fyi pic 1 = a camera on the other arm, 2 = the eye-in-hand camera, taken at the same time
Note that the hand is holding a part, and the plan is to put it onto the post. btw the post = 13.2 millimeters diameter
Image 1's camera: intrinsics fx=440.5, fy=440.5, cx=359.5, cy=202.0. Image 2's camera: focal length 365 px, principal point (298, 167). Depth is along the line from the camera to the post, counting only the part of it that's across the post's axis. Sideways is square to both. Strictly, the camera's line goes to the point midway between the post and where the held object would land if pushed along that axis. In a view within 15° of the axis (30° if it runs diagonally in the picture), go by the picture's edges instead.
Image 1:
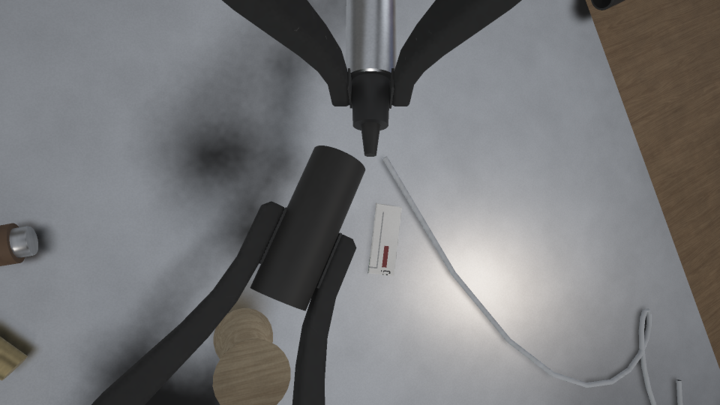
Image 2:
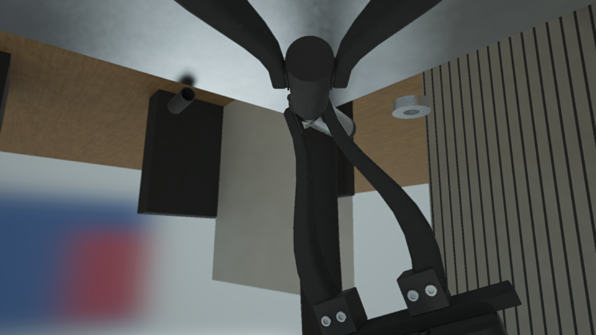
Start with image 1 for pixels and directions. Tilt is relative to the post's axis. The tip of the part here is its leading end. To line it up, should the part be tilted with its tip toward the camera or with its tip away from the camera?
Tilt it 3° with its tip toward the camera.
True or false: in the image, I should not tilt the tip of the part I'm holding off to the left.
False
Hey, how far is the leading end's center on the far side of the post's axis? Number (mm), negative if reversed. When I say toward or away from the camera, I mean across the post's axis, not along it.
-8.0
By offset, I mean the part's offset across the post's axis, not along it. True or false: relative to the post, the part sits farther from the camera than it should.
False
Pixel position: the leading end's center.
(340, 159)
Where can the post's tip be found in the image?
(370, 155)
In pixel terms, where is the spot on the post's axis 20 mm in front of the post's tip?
(370, 215)
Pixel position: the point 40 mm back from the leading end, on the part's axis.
(286, 280)
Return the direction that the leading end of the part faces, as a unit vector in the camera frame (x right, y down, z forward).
[0.38, -0.90, 0.22]
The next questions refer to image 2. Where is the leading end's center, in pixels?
(309, 101)
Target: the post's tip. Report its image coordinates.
(290, 97)
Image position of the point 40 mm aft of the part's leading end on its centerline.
(309, 65)
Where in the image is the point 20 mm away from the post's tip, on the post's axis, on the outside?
(271, 86)
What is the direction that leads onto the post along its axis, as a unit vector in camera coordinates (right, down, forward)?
[0.40, 0.07, 0.92]
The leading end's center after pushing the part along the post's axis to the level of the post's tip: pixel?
(312, 103)
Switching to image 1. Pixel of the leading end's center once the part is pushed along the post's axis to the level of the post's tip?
(340, 147)
